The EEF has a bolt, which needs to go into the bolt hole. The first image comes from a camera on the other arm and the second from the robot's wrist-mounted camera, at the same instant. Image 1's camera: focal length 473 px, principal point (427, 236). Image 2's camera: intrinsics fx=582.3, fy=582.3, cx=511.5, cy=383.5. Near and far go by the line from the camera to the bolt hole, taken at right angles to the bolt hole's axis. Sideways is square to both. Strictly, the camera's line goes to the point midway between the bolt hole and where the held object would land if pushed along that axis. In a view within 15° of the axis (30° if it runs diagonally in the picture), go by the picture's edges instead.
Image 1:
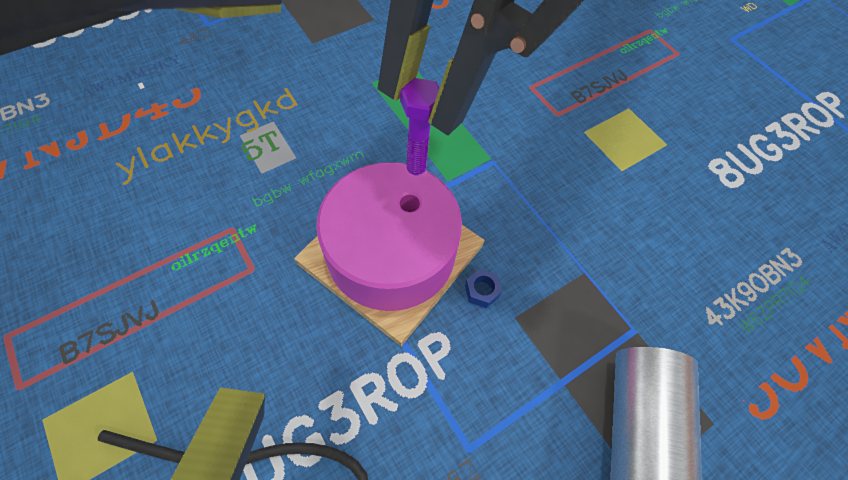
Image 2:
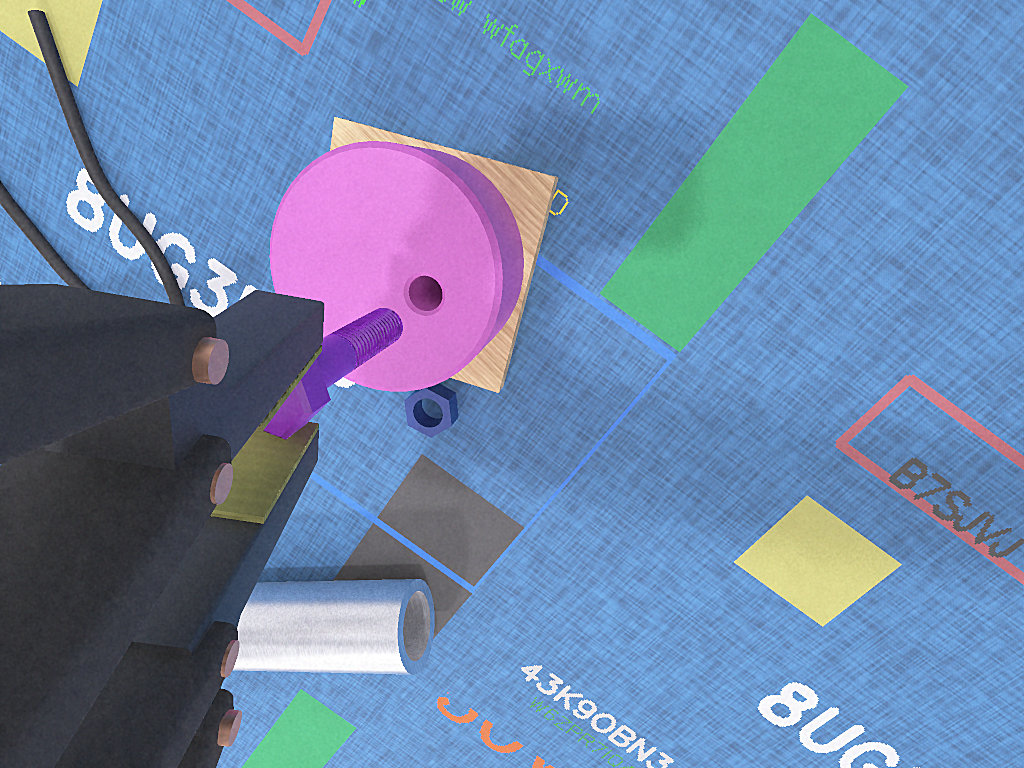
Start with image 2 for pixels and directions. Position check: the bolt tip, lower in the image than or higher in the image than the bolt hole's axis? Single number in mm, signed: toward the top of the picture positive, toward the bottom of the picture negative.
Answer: -2.8
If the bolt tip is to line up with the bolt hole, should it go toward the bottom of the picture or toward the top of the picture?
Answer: Up
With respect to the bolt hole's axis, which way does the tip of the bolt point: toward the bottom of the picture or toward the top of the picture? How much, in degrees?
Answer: Up, 1°
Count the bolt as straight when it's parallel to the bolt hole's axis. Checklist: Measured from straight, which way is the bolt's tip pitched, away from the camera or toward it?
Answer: The tip is pitched 2° toward the camera.
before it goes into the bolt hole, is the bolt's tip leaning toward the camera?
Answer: yes
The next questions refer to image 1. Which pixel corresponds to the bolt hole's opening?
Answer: (409, 202)
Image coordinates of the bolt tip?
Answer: (416, 167)
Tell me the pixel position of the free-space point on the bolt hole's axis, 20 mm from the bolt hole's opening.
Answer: (410, 181)
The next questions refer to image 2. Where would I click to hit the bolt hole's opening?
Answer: (424, 294)
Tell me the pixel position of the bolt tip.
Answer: (386, 325)
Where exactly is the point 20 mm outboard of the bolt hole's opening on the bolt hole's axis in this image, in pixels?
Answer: (400, 306)
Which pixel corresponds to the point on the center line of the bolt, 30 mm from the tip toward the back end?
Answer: (329, 359)
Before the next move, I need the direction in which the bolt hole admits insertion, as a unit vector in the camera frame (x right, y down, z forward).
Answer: [0.21, -0.32, 0.93]
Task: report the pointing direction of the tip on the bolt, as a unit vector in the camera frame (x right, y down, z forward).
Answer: [0.22, -0.34, 0.91]
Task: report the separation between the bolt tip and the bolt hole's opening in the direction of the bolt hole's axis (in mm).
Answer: 32.7 mm
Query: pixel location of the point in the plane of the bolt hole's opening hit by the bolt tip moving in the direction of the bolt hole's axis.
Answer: (427, 302)
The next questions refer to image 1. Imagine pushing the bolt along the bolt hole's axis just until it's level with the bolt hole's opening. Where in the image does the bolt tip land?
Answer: (414, 202)
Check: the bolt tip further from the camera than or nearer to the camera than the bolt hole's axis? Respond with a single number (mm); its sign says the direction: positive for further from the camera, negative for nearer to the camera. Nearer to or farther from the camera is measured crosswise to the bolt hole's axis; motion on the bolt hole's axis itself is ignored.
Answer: +0.1
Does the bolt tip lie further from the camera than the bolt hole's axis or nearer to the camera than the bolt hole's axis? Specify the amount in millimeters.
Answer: Further, 0.1 mm
